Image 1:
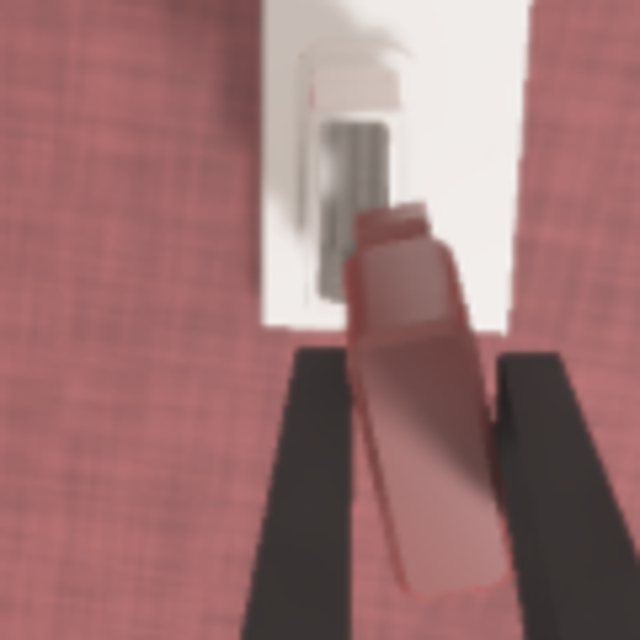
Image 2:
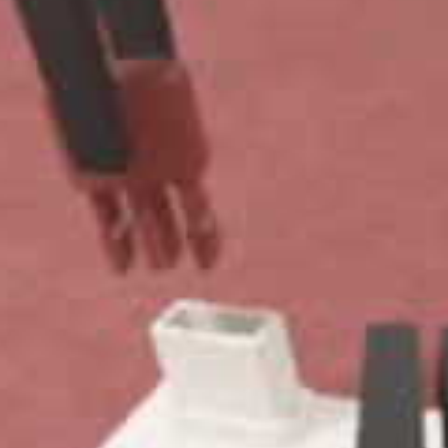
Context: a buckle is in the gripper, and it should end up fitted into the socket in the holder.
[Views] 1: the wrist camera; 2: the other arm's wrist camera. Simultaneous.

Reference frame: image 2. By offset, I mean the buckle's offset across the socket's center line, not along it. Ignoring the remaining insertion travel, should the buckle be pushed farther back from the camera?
Yes.
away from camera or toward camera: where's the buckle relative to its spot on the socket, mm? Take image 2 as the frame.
toward camera, 2.8 mm
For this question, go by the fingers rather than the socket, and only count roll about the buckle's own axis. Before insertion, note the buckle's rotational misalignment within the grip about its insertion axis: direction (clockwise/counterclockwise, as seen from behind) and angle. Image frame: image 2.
Counterclockwise, 12.8°
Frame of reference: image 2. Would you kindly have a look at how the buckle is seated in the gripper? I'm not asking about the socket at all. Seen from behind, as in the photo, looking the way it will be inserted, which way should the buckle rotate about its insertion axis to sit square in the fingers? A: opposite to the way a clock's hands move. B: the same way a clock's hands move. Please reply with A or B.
B
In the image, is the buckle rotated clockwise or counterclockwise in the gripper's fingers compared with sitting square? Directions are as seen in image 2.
counterclockwise
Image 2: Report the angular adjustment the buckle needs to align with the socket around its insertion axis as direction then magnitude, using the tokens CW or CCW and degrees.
CW 12.8
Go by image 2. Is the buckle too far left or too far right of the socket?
left
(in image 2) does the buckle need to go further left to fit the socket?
no
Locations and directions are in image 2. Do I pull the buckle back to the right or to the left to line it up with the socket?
right
